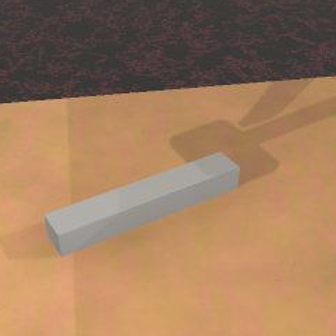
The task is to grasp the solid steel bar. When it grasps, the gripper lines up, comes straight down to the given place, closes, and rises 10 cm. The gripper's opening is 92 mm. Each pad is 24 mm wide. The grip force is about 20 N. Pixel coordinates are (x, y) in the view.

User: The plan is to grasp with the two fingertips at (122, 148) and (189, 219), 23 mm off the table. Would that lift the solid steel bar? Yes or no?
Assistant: No
